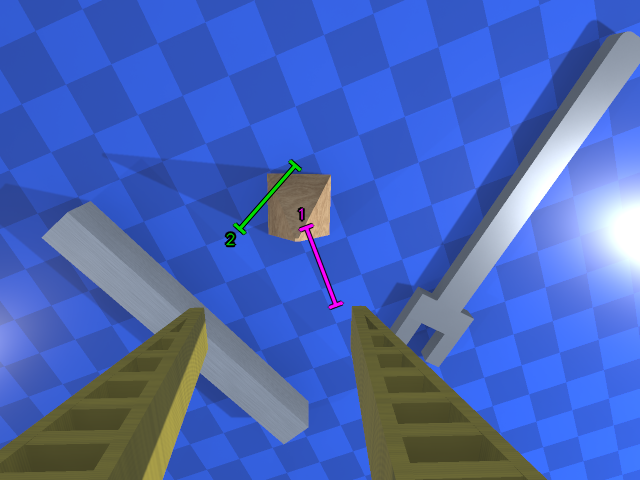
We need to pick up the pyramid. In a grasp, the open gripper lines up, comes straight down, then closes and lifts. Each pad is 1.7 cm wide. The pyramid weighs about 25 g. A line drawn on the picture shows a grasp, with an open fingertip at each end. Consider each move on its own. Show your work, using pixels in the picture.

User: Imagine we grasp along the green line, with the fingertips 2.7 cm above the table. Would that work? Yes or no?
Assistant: Open fingertips: [239, 228] and [295, 165]
Way in: clear.
The fingers overlap it by 1.3 cm from their tips.
They meet a corner or a slope.
That's too steep for friction to hold.
Answer: No

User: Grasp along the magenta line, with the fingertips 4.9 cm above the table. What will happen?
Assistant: Open fingertips: [306, 227] and [335, 305]
Way in: a finger hits the pyramid at [298, 241].
Answer: A finger hits the pyramid on the way in.
